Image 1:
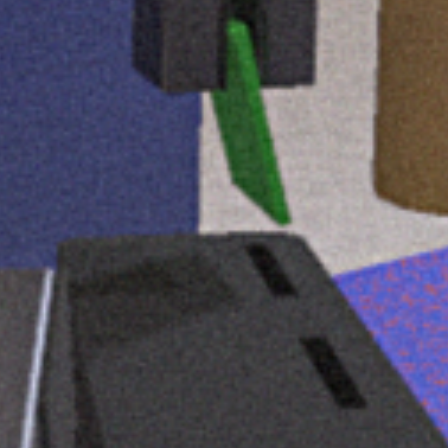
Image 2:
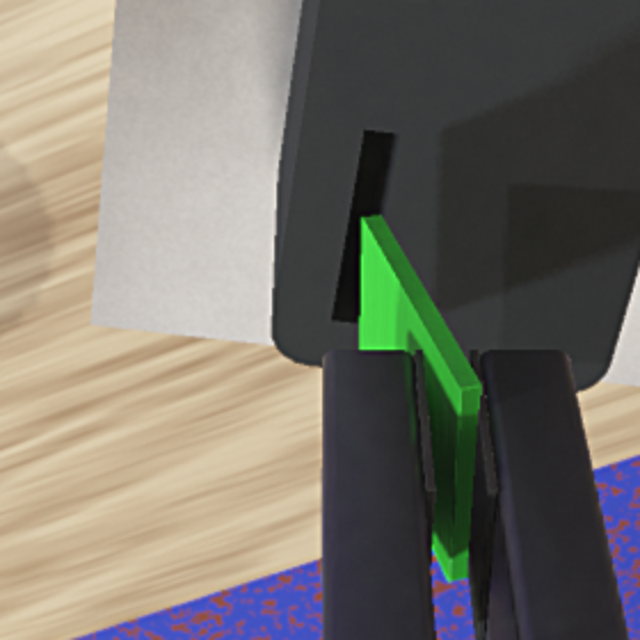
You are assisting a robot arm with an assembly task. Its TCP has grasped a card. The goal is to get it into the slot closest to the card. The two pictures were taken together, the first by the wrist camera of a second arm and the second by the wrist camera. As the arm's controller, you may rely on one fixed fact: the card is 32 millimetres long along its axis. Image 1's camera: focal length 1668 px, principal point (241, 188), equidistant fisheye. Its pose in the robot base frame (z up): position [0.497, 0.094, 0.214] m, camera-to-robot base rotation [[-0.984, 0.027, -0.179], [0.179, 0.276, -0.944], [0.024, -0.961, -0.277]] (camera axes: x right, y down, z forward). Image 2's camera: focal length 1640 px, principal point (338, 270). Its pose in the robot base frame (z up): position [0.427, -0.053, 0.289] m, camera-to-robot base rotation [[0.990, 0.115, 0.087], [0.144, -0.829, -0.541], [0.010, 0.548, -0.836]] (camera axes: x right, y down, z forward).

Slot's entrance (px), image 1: (270, 269)
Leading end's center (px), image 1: (261, 203)
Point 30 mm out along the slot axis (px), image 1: (275, 83)
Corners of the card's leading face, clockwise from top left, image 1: (231, 184), (243, 180), (292, 224), (280, 228)
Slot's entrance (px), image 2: (364, 230)
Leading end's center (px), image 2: (369, 308)
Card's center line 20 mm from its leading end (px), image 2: (425, 414)
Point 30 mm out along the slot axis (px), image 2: (371, 389)
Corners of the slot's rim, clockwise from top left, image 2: (364, 129), (401, 134), (365, 324), (330, 320)
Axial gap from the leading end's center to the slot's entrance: 9.6 mm
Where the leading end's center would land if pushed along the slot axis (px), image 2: (367, 261)
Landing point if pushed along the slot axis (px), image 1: (259, 261)
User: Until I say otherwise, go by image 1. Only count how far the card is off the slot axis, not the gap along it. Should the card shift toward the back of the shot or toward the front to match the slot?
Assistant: Toward the front
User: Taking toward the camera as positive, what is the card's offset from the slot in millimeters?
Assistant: -3.8 mm
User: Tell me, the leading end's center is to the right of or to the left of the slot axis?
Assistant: Left
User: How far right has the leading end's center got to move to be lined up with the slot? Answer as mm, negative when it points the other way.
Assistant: 1.7
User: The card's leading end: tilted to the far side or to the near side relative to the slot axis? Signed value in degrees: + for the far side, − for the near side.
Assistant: 6
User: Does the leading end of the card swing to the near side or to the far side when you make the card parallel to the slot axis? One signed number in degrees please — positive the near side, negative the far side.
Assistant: 6
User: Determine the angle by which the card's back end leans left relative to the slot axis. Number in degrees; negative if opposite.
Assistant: 14
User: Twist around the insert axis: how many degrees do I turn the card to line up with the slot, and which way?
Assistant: 8°, clockwise
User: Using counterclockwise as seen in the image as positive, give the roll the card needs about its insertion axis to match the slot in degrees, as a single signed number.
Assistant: -8
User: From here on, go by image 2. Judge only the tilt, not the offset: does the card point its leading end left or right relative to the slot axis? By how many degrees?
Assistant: Left, 15°
